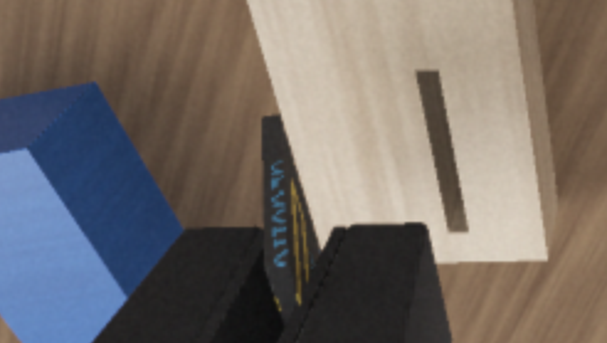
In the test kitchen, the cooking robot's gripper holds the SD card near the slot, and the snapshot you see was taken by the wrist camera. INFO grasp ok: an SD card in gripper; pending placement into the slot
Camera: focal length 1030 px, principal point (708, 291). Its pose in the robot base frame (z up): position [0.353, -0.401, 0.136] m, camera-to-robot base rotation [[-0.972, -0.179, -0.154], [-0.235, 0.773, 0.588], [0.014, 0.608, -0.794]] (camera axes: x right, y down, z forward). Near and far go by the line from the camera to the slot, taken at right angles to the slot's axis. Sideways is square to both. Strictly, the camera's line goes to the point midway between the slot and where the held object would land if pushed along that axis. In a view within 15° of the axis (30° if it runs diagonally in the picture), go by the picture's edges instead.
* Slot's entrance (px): (443, 155)
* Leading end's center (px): (297, 201)
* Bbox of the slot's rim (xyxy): [414, 69, 469, 233]
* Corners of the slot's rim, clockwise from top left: (414, 70), (438, 69), (469, 232), (448, 233)
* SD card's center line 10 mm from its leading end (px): (300, 244)
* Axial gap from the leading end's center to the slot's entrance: 0.0120 m
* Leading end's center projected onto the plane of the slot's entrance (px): (324, 152)

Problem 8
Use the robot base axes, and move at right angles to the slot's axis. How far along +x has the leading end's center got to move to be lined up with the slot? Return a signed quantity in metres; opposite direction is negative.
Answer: -0.0154

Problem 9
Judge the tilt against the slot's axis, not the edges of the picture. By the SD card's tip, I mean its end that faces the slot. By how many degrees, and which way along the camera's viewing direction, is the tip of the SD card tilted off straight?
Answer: 10° away from the camera

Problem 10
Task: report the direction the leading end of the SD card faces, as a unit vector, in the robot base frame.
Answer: [0.31, 0.08, -0.95]

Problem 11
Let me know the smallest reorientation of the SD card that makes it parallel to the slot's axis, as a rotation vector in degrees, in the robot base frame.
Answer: [-5, 18, 0]

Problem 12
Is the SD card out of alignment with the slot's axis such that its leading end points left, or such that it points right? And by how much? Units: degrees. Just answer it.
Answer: 16 deg left
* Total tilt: 19 deg
